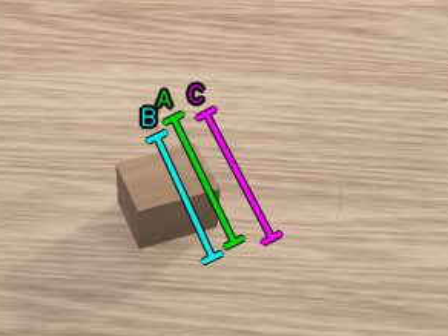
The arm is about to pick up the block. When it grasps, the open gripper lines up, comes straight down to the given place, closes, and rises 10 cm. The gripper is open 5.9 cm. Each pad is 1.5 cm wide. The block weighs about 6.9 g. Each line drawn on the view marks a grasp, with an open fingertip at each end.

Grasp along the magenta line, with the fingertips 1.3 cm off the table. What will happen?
The fingers miss it, and close on air.
